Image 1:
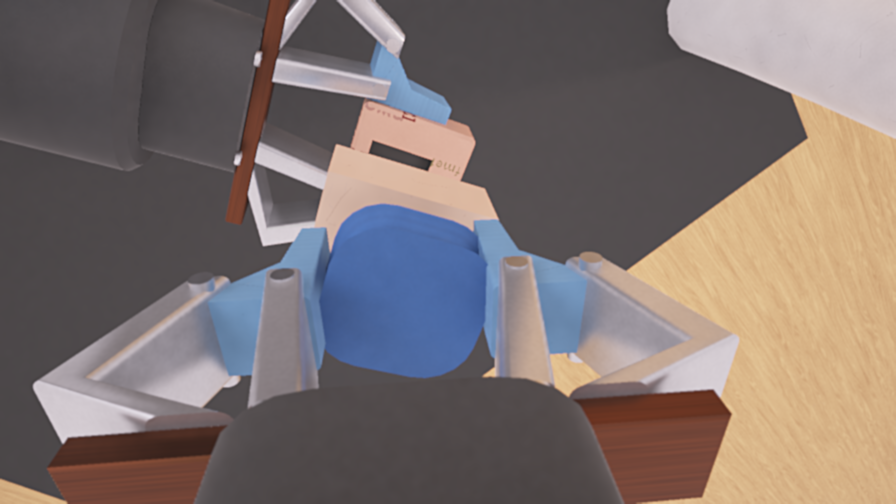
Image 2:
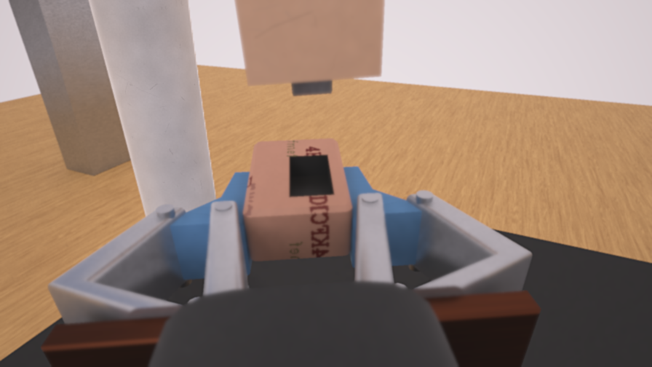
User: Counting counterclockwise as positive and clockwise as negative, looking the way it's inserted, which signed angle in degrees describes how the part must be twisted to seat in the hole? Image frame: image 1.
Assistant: -2°

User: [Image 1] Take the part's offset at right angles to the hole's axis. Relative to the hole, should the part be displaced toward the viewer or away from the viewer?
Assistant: Toward the viewer

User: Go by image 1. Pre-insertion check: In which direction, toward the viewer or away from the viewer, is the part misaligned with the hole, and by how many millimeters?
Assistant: Away from the viewer, 1.1 mm

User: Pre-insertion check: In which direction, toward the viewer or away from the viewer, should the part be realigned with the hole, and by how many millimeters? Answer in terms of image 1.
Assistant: Toward the viewer, 1.1 mm

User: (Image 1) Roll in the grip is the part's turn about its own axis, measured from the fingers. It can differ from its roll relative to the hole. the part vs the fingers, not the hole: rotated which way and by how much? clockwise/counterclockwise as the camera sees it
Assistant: clockwise, 20°
